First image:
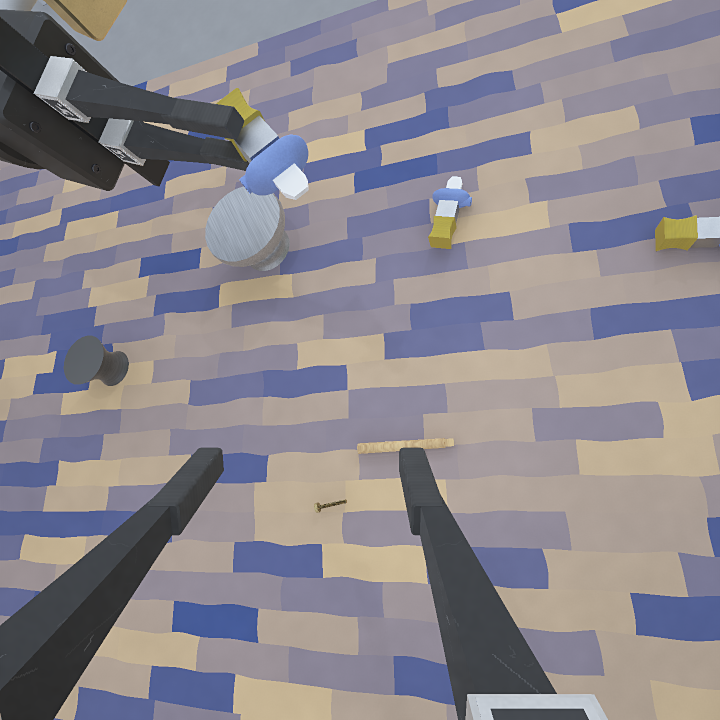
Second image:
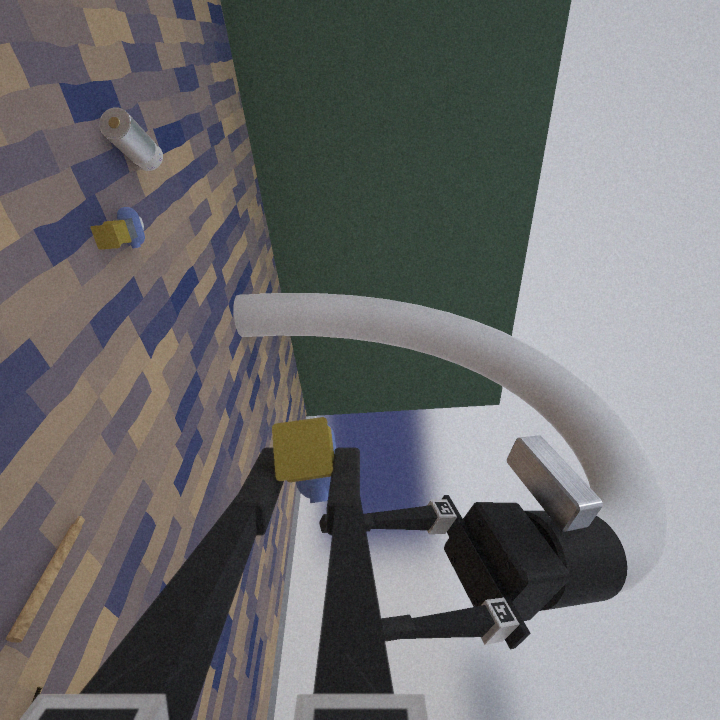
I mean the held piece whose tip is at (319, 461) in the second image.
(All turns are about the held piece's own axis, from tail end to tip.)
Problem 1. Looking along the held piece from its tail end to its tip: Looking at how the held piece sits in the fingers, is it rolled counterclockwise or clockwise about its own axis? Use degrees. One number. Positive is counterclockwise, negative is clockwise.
+8
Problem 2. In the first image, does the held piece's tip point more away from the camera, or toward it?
Toward
